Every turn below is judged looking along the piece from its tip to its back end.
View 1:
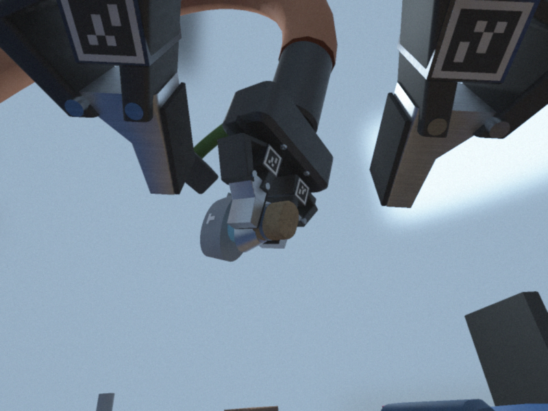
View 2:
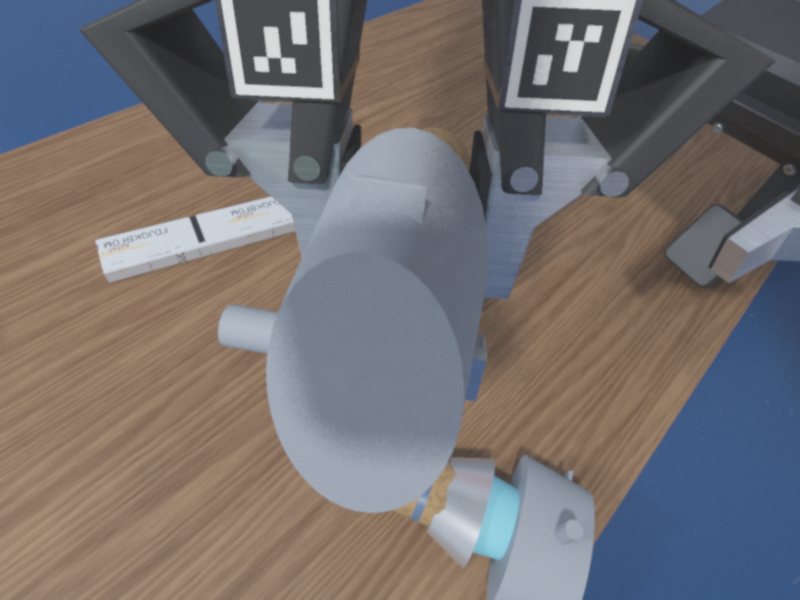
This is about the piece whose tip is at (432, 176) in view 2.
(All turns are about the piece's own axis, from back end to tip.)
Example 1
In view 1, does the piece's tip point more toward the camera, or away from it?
Toward

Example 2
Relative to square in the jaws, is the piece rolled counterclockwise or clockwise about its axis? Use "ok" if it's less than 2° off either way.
Counterclockwise

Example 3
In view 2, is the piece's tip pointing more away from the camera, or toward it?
Away
